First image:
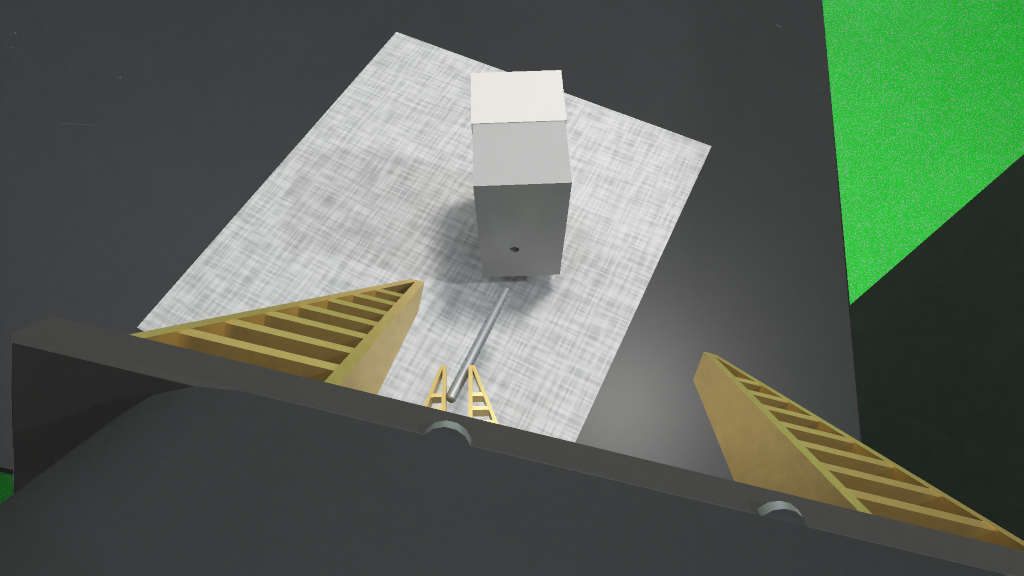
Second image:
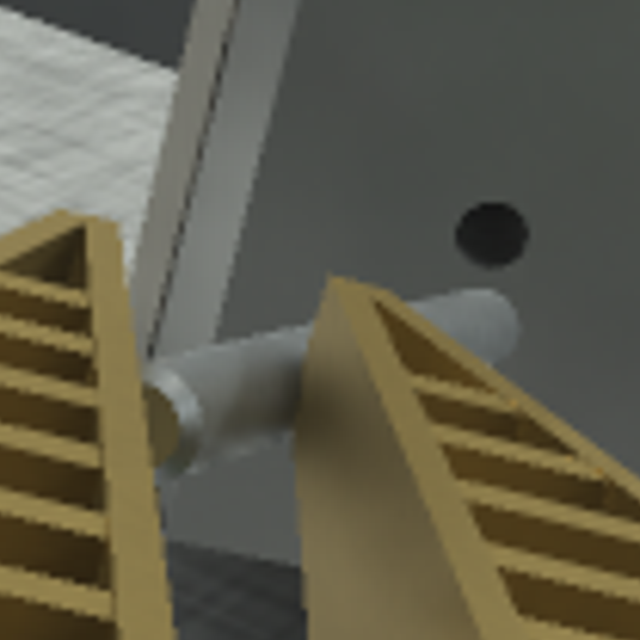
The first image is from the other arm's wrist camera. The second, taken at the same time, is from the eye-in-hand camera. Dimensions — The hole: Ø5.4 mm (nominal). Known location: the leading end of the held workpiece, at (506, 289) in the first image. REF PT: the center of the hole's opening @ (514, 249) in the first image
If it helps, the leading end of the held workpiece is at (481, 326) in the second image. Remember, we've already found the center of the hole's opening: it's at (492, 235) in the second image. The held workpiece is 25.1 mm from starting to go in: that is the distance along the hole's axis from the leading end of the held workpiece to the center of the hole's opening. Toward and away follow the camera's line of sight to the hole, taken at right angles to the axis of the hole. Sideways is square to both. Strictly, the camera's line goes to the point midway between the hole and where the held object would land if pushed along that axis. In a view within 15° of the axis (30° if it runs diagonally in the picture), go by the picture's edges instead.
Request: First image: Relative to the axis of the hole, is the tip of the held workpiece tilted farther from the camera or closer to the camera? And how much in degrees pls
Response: 14° farther
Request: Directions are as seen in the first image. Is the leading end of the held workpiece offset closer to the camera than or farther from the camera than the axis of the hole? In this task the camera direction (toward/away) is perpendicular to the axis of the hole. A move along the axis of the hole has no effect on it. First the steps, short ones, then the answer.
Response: The first image: tip at (506, 289), hole at (514, 249)
The second image: tip at (481, 326), hole at (492, 235)
Let g be the gap along the axis, d the offset away from the first image's camera, and s the offset to the right in the first image
s ≈ -4.8 mm
In the first image it looks 20.5 mm out along the axis: 0.85 g + 0.52 d = 20.5
In the second image it looks -2.9 mm across the axis (right is positive): -0.58 d + 0.82 s = -2.9
Solving: g = 25.2 mm, d = -1.8 mm
=> closer
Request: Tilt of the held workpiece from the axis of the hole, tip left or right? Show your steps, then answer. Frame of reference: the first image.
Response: Tip at (506, 289)
50 mm back along its center line: (467, 365)
If it were straight, that would be at (510, 382)
The difference has a component of 41.2 px left
At about 2.11 px/mm, that's 41.2 / 2.11 = 19.5 mm
Its tail end leans asin(19.5 / 50) = 23° that way, so its tip points right
=> right
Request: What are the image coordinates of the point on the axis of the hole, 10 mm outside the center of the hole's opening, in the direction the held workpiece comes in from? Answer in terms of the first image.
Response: (514, 265)
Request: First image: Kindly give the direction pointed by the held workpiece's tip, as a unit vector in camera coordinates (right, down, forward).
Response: [0.36, -0.71, 0.61]
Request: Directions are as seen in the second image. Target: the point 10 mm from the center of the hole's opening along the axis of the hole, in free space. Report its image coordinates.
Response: (512, 283)
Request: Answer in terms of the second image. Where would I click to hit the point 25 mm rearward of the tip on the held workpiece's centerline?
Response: (393, 352)
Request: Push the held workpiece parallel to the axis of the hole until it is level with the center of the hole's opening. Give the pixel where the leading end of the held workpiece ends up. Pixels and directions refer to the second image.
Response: (435, 200)
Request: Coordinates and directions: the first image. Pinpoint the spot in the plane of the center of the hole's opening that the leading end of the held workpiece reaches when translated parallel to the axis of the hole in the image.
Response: (505, 248)
